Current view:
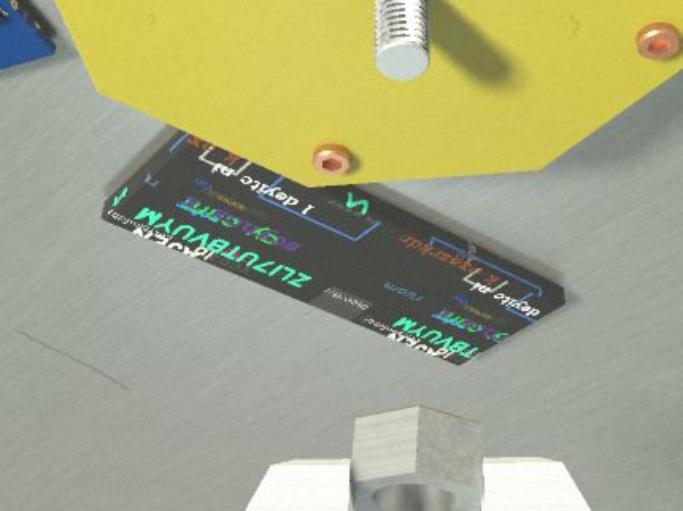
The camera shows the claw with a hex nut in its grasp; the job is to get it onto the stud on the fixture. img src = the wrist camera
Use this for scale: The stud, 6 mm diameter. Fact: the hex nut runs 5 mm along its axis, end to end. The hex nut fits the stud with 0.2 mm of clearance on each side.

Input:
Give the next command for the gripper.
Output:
Tilt the hex nut's back end 4° right and 3° towards the camera, pivoting on its leading end. Move the hex nut 1.3 mm left and 1.3 mm away from the camera. Then push it straight on.

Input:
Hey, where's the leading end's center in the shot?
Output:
[419, 432]

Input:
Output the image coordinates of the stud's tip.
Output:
[402, 62]

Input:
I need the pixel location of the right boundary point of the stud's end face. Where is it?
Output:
[429, 62]

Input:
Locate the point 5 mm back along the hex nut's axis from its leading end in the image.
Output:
[415, 498]

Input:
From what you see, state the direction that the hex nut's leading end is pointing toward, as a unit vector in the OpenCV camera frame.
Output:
[0.06, -0.74, 0.67]

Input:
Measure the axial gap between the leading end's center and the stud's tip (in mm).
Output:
40.8

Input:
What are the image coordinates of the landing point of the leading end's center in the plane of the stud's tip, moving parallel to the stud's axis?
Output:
[414, 53]

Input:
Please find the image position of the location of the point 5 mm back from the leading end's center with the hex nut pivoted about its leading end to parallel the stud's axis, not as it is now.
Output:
[420, 497]

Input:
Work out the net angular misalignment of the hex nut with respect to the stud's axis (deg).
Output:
5
